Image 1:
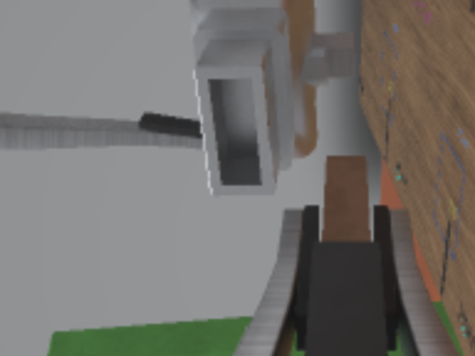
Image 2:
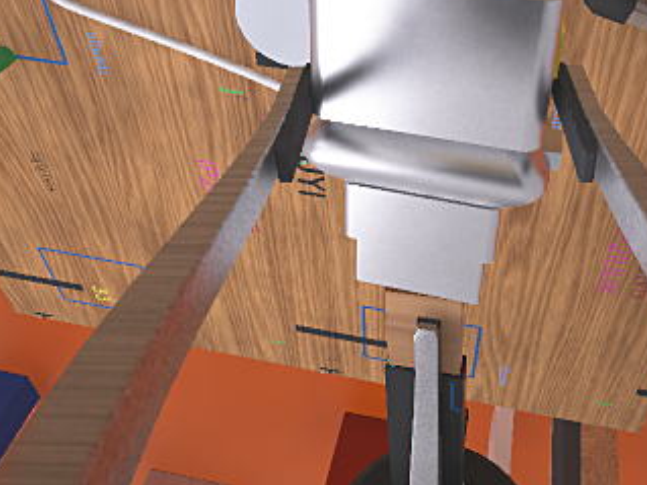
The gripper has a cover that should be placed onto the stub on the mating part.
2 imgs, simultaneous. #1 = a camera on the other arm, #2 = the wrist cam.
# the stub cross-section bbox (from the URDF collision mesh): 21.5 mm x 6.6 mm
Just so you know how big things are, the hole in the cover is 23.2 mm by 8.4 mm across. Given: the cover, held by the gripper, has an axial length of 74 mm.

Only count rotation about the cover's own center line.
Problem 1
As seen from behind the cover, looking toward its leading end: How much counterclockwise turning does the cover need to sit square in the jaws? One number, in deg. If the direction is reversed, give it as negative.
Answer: +12

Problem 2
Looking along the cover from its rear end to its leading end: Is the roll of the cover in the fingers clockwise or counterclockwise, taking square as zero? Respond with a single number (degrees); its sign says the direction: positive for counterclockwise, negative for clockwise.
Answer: -12

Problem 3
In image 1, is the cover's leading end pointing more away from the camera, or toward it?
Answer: Toward
